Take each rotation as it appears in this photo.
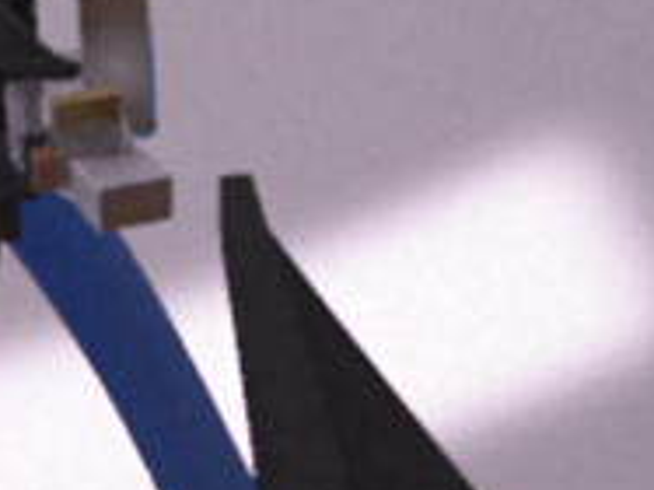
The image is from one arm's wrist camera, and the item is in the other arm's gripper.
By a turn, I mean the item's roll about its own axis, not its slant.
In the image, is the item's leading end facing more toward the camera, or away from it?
toward
